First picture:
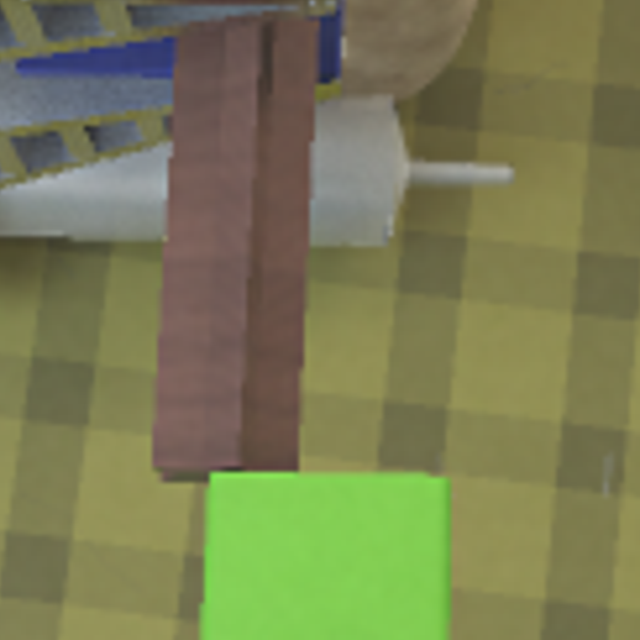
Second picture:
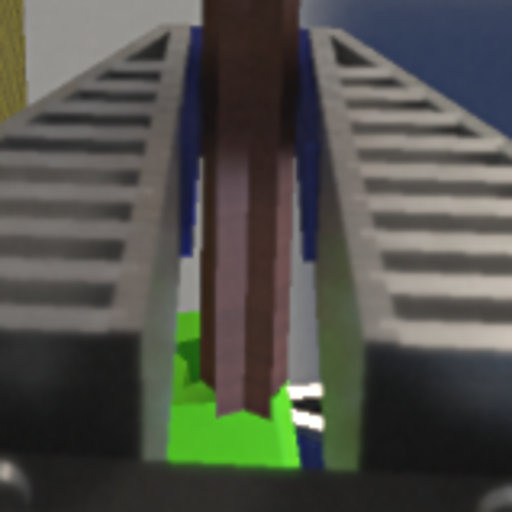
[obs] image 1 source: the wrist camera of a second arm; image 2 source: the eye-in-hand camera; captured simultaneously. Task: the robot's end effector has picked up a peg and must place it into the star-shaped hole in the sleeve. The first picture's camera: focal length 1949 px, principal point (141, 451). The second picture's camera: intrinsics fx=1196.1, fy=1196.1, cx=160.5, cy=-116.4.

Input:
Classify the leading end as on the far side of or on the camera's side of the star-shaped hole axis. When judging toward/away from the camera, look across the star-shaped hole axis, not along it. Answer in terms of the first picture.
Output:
camera's side
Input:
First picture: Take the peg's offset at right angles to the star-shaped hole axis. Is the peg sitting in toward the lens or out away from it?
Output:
in
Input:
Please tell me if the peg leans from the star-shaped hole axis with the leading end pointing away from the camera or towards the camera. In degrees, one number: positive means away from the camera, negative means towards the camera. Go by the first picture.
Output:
8
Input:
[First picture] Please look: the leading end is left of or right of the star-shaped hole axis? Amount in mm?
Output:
left, 8.9 mm
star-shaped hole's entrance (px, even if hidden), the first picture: (330, 506)
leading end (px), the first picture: (218, 477)
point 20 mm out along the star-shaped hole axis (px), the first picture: (336, 276)
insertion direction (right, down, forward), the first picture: [-0.05, 0.95, -0.31]
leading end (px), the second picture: (243, 391)
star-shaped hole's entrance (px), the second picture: (216, 353)
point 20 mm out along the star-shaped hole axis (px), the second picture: (196, 235)
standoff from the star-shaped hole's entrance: 1.0 mm
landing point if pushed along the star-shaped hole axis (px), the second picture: (244, 398)
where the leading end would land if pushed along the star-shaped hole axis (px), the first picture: (218, 490)
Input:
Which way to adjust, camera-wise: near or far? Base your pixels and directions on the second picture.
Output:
Far.
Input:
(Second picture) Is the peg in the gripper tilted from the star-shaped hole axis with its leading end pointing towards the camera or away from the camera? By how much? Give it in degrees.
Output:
0°
